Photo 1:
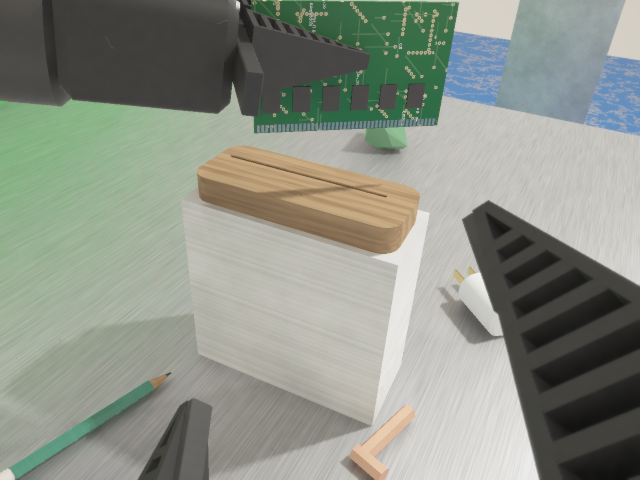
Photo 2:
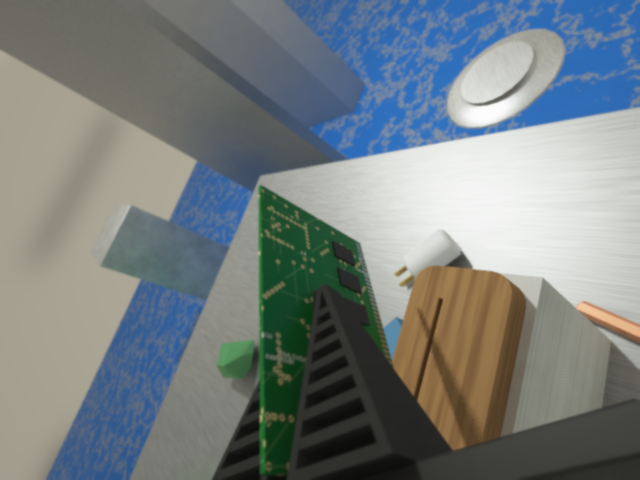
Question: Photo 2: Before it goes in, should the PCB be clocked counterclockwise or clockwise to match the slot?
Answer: clockwise
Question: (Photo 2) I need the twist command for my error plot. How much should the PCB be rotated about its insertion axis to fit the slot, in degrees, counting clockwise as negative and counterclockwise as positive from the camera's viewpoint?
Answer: -38.1°
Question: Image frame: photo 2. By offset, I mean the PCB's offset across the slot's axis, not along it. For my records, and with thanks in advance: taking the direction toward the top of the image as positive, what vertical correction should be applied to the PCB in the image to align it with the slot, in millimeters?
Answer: -23 mm
